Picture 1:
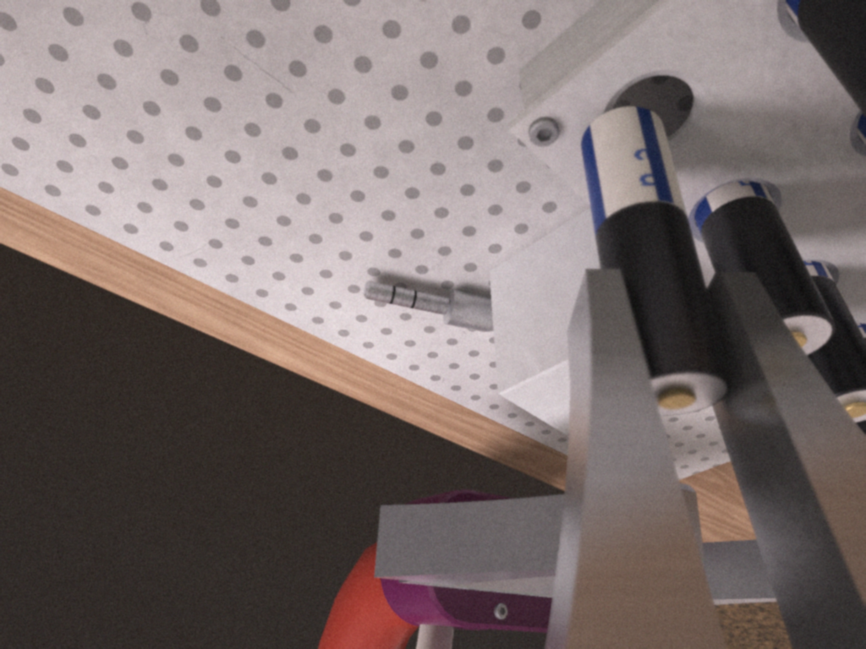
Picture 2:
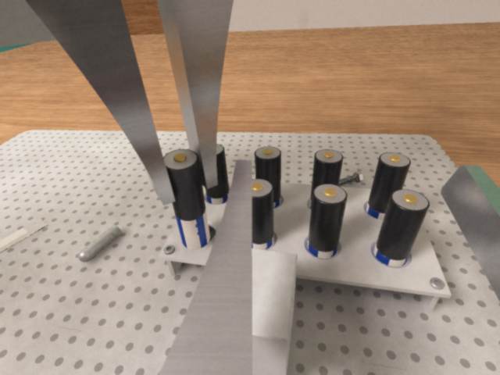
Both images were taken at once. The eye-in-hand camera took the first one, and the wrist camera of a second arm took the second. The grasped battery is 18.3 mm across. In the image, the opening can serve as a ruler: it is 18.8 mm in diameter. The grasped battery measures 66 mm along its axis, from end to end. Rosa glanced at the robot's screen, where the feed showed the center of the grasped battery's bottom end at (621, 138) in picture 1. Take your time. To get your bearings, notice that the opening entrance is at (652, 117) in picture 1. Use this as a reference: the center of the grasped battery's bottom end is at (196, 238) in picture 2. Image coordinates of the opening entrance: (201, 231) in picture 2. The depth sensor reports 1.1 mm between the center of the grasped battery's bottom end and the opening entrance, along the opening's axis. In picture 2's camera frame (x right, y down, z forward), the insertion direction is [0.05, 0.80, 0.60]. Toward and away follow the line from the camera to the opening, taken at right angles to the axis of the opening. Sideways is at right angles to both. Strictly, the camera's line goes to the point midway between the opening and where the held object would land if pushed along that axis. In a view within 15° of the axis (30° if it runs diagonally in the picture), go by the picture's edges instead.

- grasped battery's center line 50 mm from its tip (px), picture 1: (660, 322)
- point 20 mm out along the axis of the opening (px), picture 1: (673, 173)
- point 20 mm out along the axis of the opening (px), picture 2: (196, 209)
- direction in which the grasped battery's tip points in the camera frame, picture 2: [0.00, 0.74, 0.67]
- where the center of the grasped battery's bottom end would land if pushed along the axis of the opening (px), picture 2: (196, 239)
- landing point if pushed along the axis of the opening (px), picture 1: (620, 135)
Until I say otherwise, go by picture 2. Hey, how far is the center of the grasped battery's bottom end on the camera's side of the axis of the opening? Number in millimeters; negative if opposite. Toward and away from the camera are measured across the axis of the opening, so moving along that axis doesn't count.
6.2
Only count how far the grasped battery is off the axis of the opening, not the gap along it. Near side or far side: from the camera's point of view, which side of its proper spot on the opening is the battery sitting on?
Near side
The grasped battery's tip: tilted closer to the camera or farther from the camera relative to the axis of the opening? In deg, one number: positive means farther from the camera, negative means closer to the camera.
6
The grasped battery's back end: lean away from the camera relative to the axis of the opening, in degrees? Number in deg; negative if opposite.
-6
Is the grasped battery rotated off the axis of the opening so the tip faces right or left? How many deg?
left, 1°
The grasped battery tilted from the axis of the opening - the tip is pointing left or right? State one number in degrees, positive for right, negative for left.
-1
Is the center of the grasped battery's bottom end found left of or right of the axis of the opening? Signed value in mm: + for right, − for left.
-4.6
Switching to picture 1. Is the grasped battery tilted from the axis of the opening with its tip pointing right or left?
right
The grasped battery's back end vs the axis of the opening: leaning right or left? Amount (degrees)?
left, 4°
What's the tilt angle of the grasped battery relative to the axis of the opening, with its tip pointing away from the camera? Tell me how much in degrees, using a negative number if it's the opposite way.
-6
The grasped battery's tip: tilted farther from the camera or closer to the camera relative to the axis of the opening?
closer
